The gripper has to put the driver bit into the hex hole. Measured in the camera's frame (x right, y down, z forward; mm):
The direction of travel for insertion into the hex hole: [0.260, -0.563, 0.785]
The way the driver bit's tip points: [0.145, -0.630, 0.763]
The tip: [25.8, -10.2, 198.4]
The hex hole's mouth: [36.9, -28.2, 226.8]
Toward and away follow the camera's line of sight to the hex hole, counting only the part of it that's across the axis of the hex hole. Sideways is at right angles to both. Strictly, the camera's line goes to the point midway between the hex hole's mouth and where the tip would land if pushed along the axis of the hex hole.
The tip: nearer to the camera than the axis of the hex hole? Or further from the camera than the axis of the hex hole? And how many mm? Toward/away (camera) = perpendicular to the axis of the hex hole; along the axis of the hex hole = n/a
1.6 mm nearer

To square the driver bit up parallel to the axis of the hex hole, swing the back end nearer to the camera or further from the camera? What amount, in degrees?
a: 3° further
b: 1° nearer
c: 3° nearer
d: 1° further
c

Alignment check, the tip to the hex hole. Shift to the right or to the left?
right

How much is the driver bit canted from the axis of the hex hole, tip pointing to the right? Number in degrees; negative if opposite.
-7
